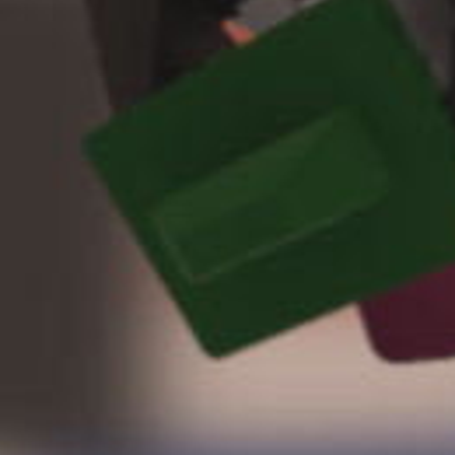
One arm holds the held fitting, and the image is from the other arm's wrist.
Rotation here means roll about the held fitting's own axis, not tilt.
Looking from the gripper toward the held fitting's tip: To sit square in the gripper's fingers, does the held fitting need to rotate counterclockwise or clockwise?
Counterclockwise
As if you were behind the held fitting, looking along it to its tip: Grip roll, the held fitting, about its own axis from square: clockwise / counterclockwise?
Clockwise
